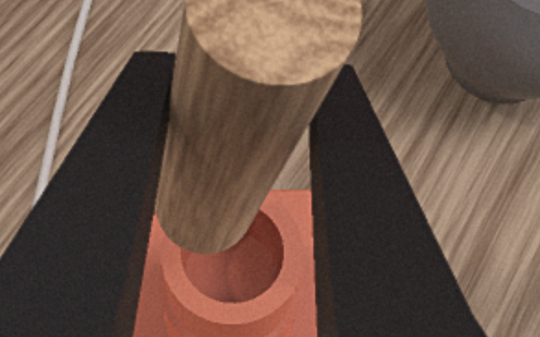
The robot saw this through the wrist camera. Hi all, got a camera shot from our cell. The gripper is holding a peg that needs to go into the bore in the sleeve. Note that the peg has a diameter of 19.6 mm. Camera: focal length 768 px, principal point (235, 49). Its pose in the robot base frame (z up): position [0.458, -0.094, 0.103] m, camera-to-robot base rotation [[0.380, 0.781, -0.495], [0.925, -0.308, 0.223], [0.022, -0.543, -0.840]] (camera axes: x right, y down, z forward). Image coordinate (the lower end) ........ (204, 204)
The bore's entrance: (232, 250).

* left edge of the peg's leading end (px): (155, 202)
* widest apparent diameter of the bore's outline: 103 px
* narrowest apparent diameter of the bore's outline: 101 px
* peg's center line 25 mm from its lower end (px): (218, 164)
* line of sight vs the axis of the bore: 18°
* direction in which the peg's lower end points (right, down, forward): [-0.13, 0.46, 0.88]
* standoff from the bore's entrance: 27.9 mm
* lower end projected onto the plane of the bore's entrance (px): (206, 249)

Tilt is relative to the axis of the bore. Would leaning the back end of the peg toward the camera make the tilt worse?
Yes

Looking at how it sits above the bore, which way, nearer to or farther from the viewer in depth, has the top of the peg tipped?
Toward the viewer

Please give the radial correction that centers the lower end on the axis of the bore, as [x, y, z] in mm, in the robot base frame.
[2.4, 5.5, 0.0]

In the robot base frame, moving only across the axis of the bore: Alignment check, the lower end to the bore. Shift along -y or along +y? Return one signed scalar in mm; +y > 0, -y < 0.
5.5

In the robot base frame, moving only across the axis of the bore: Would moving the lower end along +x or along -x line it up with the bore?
+x

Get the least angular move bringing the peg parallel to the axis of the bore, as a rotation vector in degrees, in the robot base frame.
[4, -8, 0]
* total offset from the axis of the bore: 6.0 mm
